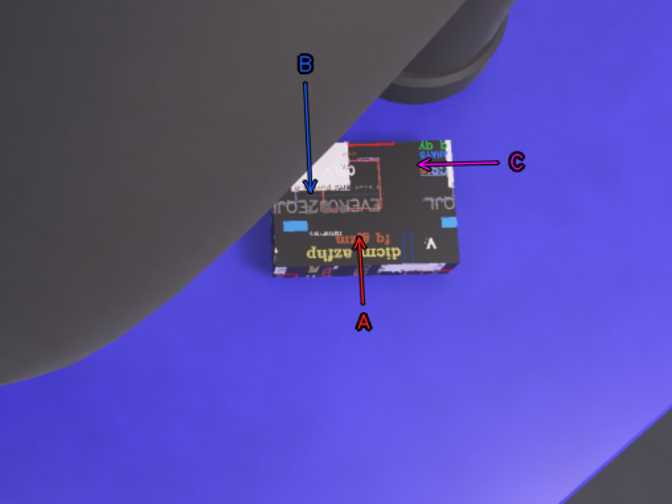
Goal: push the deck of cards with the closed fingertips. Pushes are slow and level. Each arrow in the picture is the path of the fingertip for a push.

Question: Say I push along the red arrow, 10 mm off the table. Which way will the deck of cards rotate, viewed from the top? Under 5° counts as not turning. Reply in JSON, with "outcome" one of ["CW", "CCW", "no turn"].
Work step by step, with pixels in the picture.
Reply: The push goes from [362, 303] to [359, 237].
In the picture, it goes mostly up.
The center of mass is at [360, 209].
The push's line passes through the center of mass.
Pushing up, through the center of mass, slides it with almost no turn.
Answer: {"outcome": "no turn"}
